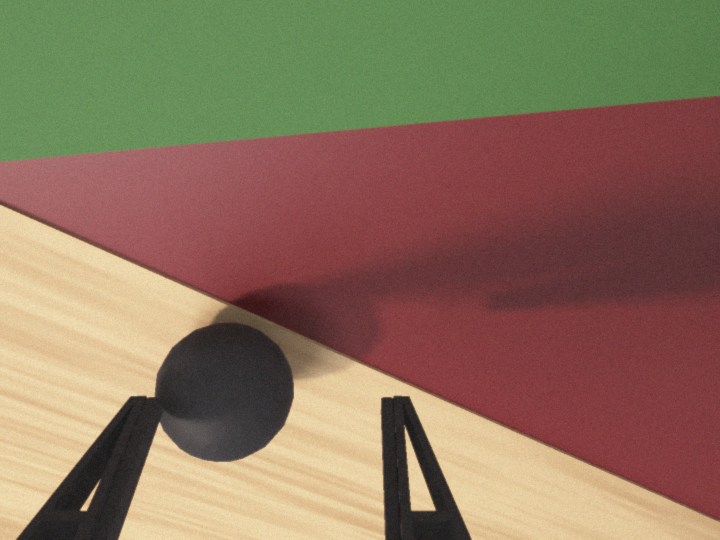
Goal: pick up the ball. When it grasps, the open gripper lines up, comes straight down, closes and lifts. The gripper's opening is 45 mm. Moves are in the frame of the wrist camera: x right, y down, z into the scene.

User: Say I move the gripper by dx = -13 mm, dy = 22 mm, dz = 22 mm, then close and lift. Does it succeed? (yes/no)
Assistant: no
